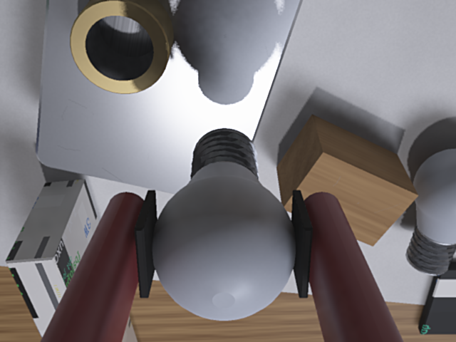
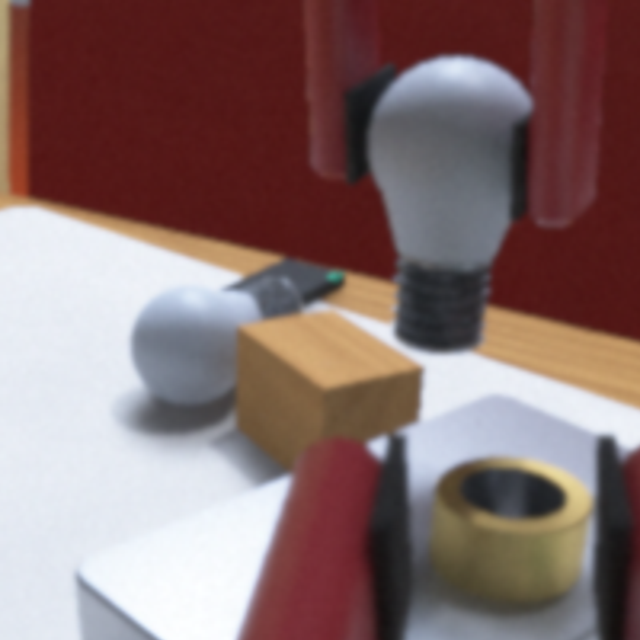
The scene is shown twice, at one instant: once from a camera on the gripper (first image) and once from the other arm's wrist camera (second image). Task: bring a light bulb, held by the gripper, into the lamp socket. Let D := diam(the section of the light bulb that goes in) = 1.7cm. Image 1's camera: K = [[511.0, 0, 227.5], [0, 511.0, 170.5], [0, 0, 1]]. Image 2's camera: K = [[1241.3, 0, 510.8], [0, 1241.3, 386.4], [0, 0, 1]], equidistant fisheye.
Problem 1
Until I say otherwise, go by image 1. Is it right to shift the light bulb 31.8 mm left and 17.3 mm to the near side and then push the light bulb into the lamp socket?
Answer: Yes. It's already straight, so go ahead.
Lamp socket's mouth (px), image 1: (119, 49)
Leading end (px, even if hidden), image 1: (224, 153)
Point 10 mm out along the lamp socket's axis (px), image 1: (112, 64)
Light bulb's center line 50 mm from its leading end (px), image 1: (223, 299)
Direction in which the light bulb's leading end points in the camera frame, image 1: [0.00, -0.56, 0.83]
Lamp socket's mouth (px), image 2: (513, 492)
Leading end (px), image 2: (437, 338)
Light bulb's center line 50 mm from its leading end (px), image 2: (464, 61)
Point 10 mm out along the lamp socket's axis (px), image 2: (521, 436)
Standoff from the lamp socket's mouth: 11.5 mm
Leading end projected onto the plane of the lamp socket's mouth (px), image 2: (431, 396)
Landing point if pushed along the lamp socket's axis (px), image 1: (225, 132)
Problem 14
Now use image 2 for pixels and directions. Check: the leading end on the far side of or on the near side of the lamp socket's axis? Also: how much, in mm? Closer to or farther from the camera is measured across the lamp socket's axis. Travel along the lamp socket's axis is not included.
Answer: Far side, 32.7 mm
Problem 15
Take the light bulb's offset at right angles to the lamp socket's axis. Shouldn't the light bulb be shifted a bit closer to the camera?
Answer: Yes
